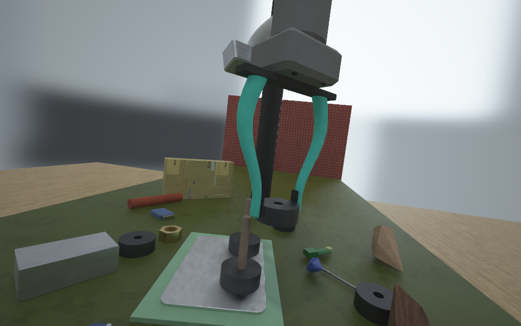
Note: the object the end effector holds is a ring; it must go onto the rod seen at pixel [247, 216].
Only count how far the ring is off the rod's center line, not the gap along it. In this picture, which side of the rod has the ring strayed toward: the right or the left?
It has strayed toward the right.
